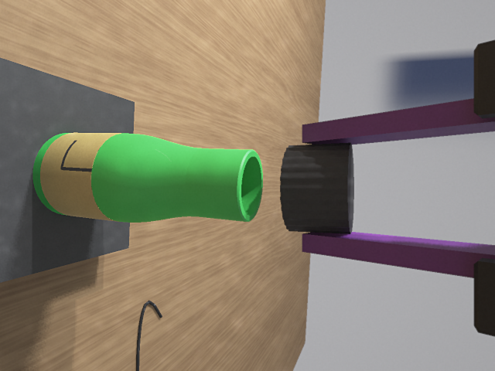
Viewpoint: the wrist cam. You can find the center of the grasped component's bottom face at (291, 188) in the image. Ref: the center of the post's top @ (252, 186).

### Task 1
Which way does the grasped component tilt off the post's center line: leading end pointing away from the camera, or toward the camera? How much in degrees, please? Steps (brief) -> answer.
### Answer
If it were straight, the grasped component would be seen about 77° from end-on
It's seen about 77° from end-on
Its rear end leans 77 - 77 = 0°
Answer: 0°

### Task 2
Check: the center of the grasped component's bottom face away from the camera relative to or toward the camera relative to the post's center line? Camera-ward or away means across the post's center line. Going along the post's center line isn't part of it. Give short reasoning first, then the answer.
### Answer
Leading end at (291, 188), post at (252, 186)
Gap along the axis ≈ 10.7 mm
Pushed straight on, it lands at (263, 186)
Its miss has a component of 10.9 px away from the camera
Scale that way ≈ 0.9 px/mm
Offset = 10.9 / 0.9 = 12.1 mm
Answer: away

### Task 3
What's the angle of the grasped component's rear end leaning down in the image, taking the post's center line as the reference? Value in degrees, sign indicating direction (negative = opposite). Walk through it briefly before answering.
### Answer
Leading end at (291, 188)
20 mm back along its center line: (348, 188)
If it were straight, that would be at (348, 192)
The difference has a component of 3.7 px up in the image
At about 2.91 px/mm, that's 3.7 / 2.91 = 1.3 mm
Its rear end leans asin(1.3 / 20) = 4° that way, so its leading end points down in the image
Answer: -4

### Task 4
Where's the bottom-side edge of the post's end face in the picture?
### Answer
(249, 220)

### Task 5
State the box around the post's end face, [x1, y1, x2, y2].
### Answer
[239, 151, 263, 220]

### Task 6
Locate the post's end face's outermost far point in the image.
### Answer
(262, 186)

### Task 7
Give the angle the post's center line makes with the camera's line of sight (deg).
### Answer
70

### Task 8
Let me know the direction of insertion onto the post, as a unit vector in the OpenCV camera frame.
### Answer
[-0.93, -0.06, 0.35]

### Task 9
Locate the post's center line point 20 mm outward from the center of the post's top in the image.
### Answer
(310, 189)

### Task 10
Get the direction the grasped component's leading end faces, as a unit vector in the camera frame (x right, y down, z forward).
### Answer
[-0.93, 0.00, 0.36]
